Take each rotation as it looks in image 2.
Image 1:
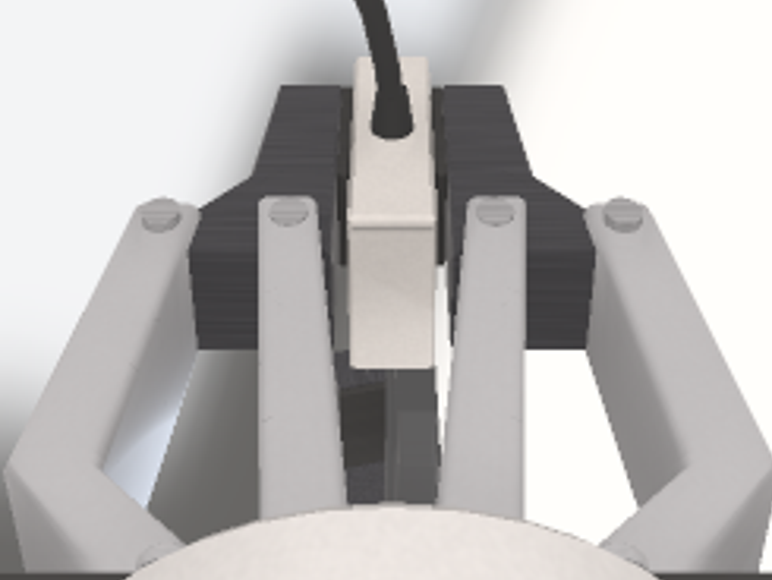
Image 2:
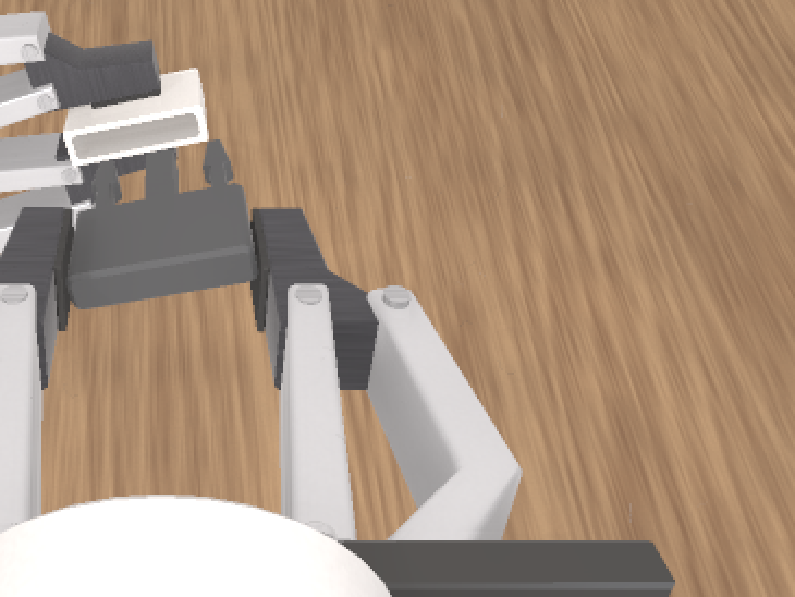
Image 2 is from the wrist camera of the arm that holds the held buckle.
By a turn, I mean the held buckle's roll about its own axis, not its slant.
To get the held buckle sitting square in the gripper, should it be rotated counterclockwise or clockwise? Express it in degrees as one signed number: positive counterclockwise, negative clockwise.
-12.3
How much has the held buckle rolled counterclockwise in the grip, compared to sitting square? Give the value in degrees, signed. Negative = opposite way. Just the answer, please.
12.3
